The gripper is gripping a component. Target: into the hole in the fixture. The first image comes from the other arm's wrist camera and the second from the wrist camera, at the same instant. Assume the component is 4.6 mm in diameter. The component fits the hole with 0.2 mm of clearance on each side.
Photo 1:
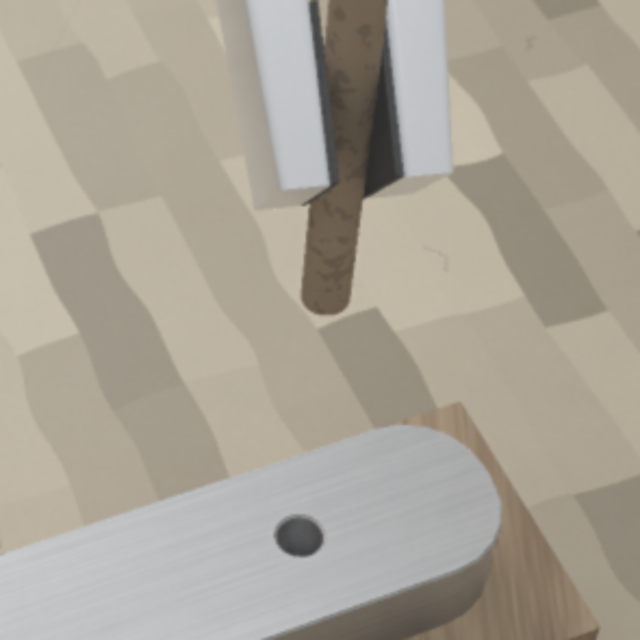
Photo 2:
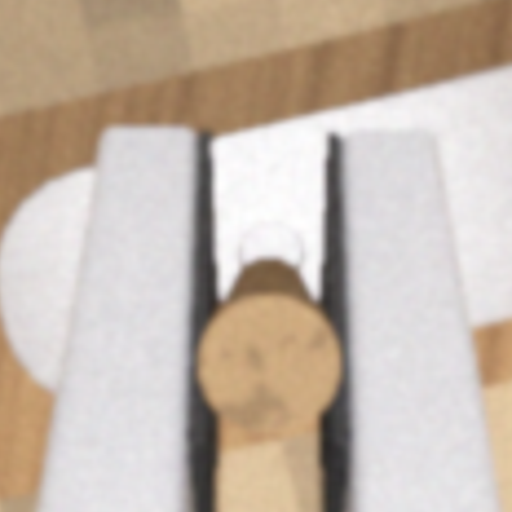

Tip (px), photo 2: [269, 295]
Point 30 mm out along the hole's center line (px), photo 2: [271, 269]
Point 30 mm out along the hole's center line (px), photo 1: [320, 361]
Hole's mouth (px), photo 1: [300, 535]
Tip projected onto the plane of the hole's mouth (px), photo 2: [269, 268]
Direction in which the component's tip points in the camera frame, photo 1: [-0.02, 0.59, 0.80]
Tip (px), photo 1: [325, 296]
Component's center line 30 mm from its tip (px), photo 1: [352, 49]
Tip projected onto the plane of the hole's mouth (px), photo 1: [299, 526]
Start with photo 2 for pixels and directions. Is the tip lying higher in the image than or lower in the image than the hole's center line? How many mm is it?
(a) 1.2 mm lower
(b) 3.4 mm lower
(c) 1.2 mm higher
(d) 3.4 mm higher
a
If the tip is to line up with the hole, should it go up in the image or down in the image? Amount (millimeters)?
Up, 1.2 mm
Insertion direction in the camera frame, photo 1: [-0.02, 0.59, 0.81]
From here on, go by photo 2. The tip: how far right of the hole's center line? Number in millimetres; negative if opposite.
-0.2
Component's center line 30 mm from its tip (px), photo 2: [269, 343]
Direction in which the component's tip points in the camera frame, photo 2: [0.00, 0.22, 0.98]
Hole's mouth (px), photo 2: [271, 254]
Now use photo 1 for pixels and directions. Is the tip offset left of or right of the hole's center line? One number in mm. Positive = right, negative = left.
-0.2
